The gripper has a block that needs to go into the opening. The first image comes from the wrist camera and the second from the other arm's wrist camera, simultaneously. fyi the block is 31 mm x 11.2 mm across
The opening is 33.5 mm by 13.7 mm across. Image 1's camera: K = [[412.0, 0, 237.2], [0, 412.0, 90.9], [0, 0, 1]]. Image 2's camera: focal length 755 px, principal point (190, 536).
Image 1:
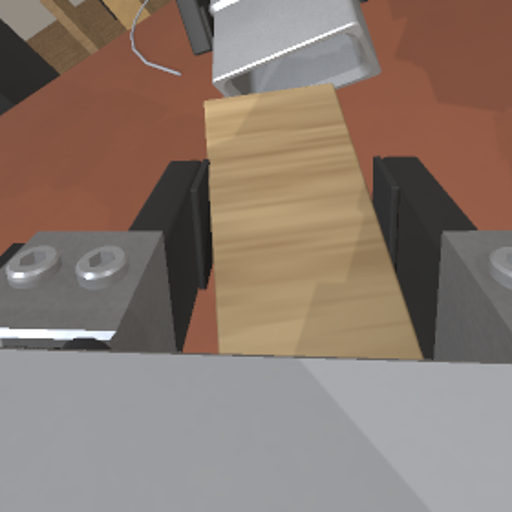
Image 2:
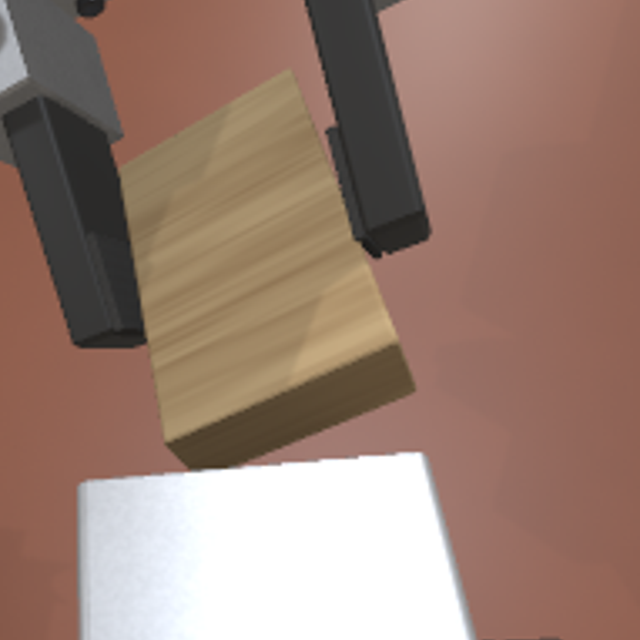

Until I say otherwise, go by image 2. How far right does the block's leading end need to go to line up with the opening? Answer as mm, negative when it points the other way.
-7
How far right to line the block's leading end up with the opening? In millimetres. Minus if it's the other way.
-7
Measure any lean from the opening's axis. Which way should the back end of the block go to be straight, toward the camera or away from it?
Toward the camera, by 1.6°.
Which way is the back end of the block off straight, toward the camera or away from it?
Away from the camera, by 1.6°.
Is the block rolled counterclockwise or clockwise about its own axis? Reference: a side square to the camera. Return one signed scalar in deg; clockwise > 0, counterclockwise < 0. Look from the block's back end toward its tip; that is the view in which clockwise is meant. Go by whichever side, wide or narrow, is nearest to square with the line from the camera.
10.8
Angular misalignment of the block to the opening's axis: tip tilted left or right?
right
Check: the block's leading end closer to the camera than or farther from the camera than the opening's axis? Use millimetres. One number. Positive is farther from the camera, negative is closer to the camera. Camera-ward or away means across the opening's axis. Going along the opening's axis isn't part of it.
-4
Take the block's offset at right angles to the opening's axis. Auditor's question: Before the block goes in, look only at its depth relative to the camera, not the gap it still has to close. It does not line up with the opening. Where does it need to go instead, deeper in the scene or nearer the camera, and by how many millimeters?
Deeper in the scene, 4 mm
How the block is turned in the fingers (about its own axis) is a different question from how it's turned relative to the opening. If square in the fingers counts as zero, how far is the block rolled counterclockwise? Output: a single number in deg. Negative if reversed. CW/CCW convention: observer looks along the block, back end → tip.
0.0
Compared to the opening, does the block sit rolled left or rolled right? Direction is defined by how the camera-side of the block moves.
left
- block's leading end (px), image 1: (269, 105)
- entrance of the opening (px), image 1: (295, 78)
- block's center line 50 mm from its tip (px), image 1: (312, 336)
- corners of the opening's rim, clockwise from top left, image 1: (228, 85), (348, 37), (365, 70), (252, 111)
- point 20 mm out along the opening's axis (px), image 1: (304, 141)
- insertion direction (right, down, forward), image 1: [-0.02, -0.76, 0.65]
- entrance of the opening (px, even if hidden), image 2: (249, 509)
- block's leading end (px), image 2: (289, 418)
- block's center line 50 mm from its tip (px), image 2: (221, 172)
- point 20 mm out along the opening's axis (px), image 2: (232, 383)
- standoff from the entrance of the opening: 10 mm
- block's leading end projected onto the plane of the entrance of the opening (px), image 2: (301, 485)
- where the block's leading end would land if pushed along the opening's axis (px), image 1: (266, 75)
